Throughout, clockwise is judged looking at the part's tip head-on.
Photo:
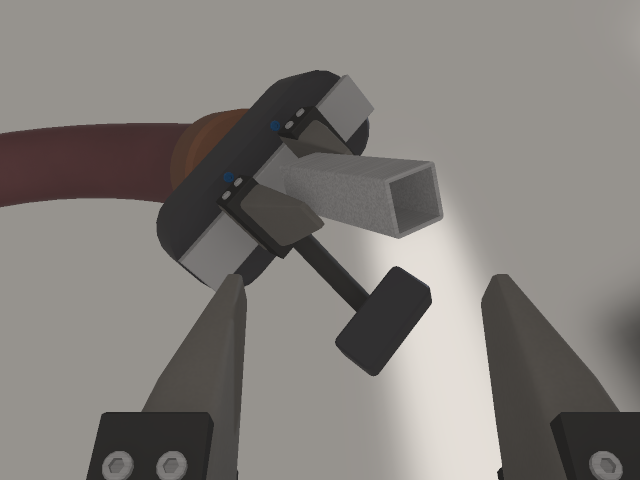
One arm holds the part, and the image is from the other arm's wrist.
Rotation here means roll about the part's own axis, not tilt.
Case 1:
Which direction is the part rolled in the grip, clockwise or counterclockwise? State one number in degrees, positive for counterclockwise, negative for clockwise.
-28.9
